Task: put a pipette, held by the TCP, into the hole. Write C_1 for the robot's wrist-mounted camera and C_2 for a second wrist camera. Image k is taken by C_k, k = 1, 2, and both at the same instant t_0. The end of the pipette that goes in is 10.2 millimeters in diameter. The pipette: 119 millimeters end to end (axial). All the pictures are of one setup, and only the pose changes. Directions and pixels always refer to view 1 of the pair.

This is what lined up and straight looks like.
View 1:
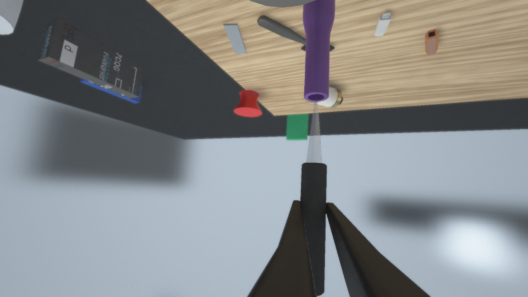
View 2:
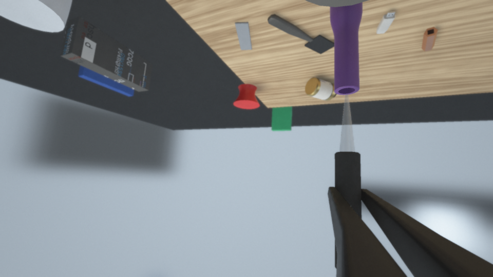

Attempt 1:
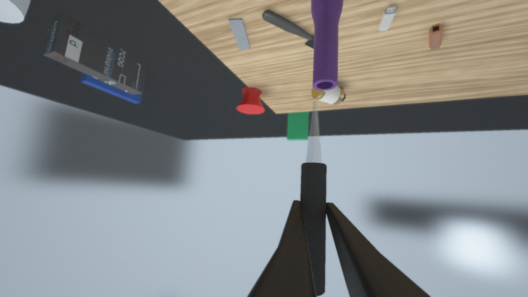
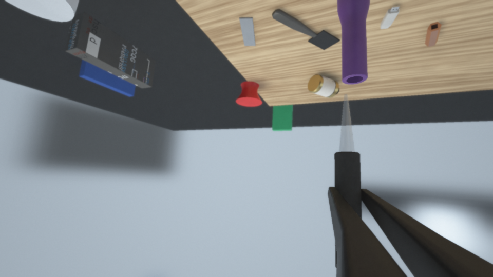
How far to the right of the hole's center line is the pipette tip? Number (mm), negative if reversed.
-6
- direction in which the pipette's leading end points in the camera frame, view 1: [0.05, -0.99, 0.15]
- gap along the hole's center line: 12 mm

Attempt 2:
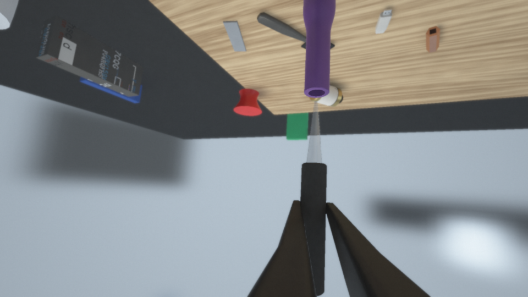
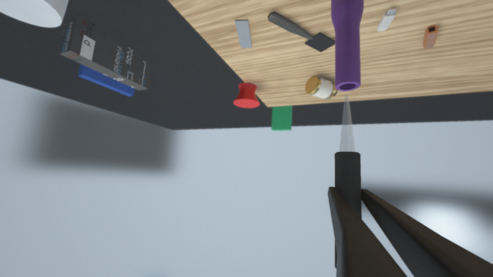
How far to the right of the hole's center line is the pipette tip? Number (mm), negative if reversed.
0
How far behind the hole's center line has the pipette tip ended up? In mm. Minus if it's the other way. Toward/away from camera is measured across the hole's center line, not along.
2
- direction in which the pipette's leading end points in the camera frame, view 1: [0.06, -0.99, 0.15]
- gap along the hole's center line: 5 mm

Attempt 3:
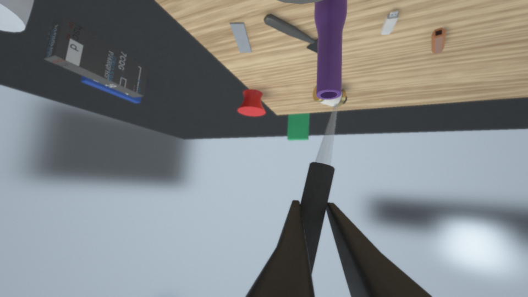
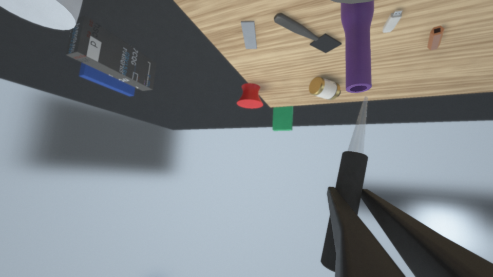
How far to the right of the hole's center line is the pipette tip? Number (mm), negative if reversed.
5
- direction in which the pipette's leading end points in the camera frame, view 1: [0.26, -0.96, 0.13]
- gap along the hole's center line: 6 mm
